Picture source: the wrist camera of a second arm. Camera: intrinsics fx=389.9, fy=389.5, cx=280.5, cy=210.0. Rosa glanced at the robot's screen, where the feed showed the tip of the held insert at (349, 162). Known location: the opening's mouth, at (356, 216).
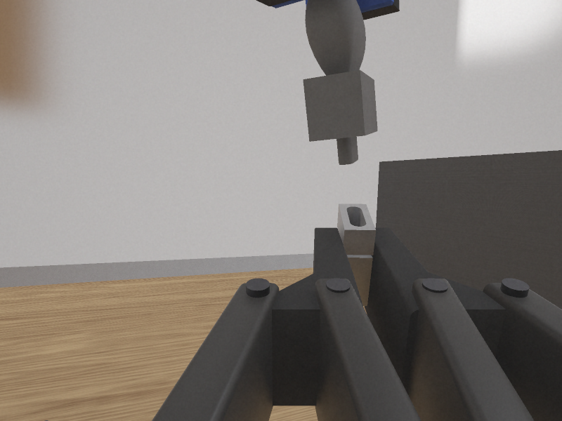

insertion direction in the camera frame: [0.00, 0.90, 0.43]
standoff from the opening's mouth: 0.0160 m
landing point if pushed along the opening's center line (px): (344, 221)
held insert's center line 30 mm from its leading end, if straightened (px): (359, 22)

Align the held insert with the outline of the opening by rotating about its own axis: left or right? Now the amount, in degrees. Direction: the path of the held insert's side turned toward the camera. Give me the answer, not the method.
right, 17 degrees

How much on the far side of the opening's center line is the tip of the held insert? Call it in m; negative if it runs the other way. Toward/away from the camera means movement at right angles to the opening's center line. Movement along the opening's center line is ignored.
-0.0039

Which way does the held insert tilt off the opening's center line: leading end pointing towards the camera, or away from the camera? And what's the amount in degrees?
towards, 13 degrees

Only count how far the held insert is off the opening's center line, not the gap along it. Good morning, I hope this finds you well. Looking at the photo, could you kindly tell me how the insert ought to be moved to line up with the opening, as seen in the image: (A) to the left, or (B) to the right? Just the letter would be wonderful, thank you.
B

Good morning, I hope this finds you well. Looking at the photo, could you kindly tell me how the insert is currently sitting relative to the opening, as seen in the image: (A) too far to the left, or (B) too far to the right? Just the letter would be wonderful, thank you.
A

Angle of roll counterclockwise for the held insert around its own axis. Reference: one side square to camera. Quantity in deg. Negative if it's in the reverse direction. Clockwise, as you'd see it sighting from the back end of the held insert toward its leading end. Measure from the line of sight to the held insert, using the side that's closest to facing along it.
-10

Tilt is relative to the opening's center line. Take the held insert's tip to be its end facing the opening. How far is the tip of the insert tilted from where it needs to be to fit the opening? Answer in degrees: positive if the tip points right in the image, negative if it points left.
+9°
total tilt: 16 degrees
